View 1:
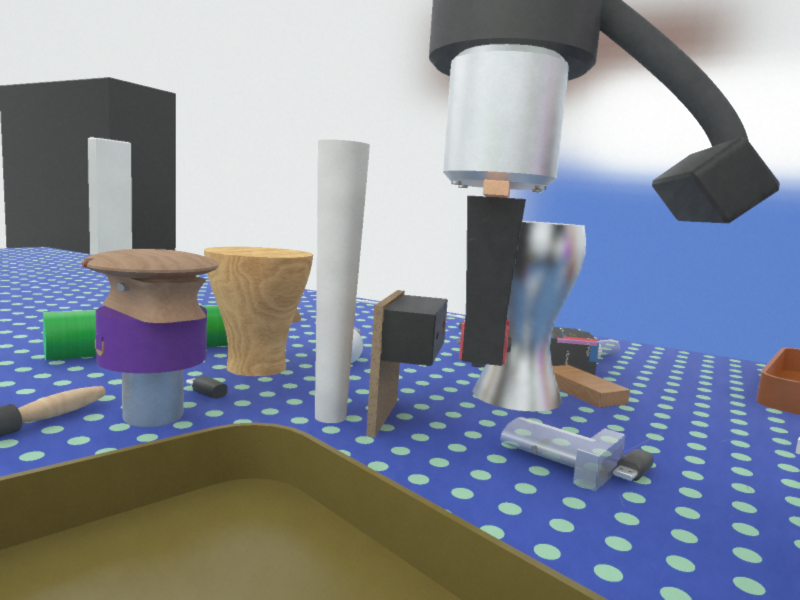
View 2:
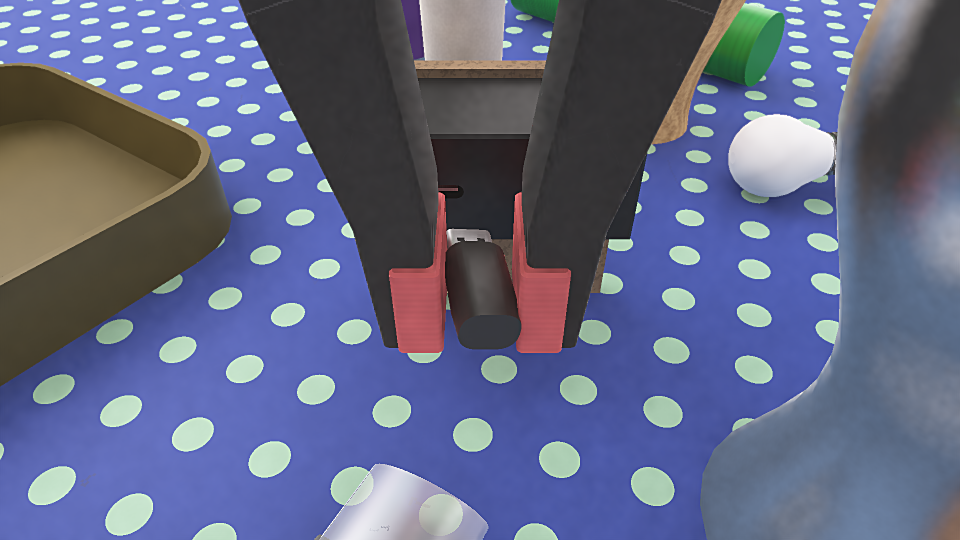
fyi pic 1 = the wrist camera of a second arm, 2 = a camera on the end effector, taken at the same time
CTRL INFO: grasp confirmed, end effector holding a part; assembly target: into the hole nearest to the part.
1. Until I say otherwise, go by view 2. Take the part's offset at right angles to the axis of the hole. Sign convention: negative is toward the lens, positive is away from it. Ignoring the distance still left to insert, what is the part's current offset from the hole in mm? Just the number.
2
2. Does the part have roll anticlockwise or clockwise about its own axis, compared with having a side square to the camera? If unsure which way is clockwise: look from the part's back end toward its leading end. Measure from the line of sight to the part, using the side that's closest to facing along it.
Clockwise
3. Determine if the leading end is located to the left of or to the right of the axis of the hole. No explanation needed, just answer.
Right
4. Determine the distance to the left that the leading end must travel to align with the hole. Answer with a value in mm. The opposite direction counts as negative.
5
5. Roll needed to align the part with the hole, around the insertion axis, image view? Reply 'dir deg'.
ccw 9
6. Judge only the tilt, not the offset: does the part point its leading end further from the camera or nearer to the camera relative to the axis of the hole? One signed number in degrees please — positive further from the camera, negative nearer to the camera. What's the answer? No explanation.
1
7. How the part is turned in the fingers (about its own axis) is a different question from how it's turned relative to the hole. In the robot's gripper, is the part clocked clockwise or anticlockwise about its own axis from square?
Clockwise
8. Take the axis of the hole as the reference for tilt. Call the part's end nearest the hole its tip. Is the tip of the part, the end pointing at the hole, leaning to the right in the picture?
No
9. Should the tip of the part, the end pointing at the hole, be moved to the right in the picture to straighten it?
Yes
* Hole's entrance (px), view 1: [437, 335]
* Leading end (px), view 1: [457, 340]
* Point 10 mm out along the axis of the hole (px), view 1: [458, 337]
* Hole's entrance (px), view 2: [440, 191]
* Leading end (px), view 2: [467, 234]
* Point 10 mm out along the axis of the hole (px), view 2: [437, 223]
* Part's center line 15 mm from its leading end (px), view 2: [480, 289]
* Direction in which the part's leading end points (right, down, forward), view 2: [-0.15, -0.65, 0.75]
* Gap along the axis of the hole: 9 mm
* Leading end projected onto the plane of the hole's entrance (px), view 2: [468, 203]
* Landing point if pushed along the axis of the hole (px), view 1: [438, 338]
